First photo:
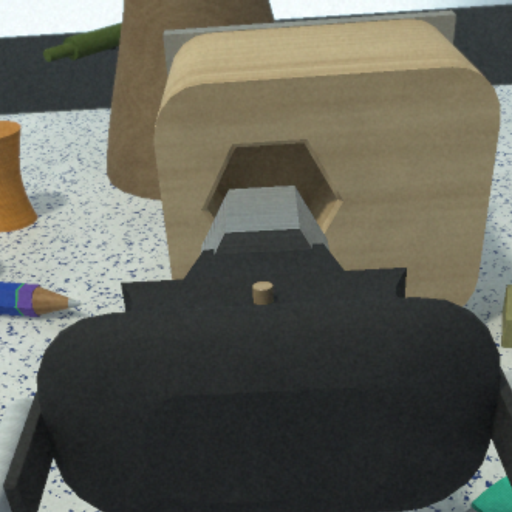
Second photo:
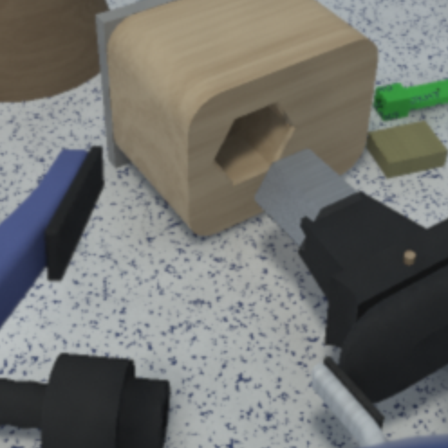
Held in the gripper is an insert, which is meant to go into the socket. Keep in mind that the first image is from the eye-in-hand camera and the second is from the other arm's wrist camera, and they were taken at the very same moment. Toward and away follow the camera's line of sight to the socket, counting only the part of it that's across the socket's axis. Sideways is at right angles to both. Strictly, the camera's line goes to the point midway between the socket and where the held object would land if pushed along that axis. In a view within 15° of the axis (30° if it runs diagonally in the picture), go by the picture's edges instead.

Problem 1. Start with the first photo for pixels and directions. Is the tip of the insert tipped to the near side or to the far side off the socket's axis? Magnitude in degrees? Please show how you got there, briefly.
Tip at (264, 240)
50 mm back along its center line: (267, 376)
If it were straight, that would be at (274, 386)
The difference has a component of 10.1 px to the near side
At about 5.96 px/mm, that's 10.1 / 5.96 = 1.7 mm
Its rear end leans asin(1.7 / 50) = 2° that way, so its tip points to the far side
Answer: 2° to the far side

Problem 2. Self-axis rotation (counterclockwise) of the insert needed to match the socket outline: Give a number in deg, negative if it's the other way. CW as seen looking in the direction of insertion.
0

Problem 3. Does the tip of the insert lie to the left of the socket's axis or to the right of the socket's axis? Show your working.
Tip at (264, 240), socket at (272, 205)
Gap along the axis ≈ 19.2 mm
Pushed straight in, it lands at (261, 202)
Its miss has a component of 10.3 px left
Scale that way ≈ 4.75 px/mm
Offset = 10.3 / 4.75 = 2.2 mm
Answer: Left

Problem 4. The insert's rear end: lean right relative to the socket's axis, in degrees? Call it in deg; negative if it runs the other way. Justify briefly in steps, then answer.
Tip at (264, 240)
50 mm back along its center line: (267, 376)
If it were straight, that would be at (274, 386)
The difference has a component of 5.8 px left
At about 7.11 px/mm, that's 5.8 / 7.11 = 0.8 mm
Its rear end leans asin(0.8 / 50) = 1° that way, so its tip points right
Answer: -1

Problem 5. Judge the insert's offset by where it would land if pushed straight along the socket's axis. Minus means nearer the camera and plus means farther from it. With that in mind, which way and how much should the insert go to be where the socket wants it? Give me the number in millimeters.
+0.9 mm

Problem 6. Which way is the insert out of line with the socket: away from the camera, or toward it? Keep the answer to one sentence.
It is out of line toward the camera.

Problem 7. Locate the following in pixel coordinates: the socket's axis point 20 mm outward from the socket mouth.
(276, 245)

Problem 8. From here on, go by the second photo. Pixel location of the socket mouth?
(255, 144)

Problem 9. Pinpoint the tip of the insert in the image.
(287, 182)

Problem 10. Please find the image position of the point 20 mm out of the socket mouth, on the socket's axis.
(295, 183)

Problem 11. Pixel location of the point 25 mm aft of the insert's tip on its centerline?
(342, 234)

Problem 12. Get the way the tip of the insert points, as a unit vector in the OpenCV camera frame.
[-0.55, -0.52, 0.65]

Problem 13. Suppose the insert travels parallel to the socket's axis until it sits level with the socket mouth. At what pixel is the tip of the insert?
(248, 145)
